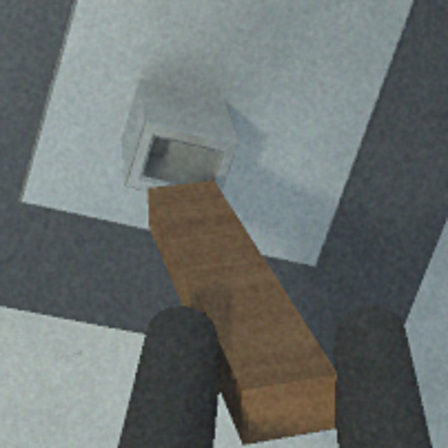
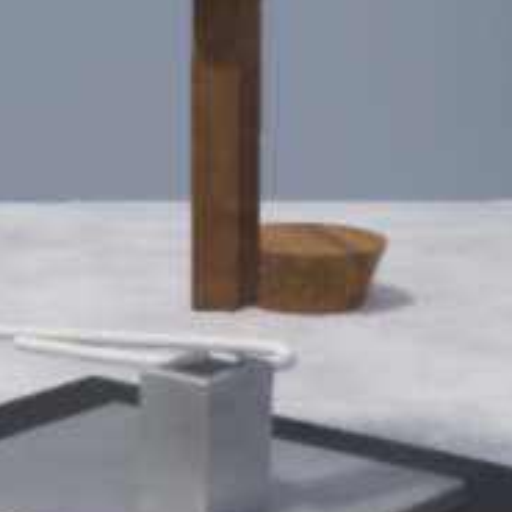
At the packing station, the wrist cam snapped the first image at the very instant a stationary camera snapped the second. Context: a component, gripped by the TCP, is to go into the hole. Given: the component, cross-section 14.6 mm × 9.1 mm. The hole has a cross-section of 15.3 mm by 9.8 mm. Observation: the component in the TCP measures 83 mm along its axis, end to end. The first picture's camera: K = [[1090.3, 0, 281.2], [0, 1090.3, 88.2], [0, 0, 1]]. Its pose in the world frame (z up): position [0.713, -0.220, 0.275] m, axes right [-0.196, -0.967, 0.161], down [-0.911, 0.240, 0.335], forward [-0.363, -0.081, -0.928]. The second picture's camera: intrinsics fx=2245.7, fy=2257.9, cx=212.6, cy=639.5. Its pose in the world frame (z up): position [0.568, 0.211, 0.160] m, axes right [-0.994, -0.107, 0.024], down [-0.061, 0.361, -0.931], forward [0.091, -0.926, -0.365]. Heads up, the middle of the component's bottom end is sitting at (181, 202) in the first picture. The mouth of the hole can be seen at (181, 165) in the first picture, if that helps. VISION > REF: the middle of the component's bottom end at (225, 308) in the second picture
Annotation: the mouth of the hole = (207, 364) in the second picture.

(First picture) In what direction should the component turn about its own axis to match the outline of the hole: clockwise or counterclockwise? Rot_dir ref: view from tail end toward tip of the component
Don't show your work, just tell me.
Clockwise

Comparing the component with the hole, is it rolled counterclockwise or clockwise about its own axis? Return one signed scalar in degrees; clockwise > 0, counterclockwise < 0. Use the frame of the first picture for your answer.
-18
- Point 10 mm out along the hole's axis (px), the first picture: (185, 184)
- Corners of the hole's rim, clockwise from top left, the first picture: (154, 138), (220, 153), (207, 192), (142, 177)
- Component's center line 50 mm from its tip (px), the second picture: (227, 38)

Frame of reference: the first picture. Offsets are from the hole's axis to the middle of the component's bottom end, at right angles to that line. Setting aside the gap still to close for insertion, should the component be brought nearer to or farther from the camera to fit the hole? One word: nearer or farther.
nearer

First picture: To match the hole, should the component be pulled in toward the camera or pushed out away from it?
Pulled in
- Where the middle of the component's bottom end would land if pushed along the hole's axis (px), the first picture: (177, 180)
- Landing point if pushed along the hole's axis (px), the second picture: (223, 367)

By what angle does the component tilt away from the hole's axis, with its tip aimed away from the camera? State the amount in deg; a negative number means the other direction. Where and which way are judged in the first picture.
2

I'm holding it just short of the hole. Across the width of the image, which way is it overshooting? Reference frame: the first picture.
To the left.

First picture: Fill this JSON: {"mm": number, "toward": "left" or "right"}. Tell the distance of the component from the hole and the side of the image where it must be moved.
{"mm": 2, "toward": "right"}
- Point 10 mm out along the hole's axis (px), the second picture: (208, 313)

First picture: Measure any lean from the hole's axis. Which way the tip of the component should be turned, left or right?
It should be turned to the right.

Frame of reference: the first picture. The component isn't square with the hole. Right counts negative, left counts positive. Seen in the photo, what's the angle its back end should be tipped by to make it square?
7°
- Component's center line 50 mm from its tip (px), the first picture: (237, 308)
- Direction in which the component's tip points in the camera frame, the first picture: [-0.28, -0.27, 0.92]
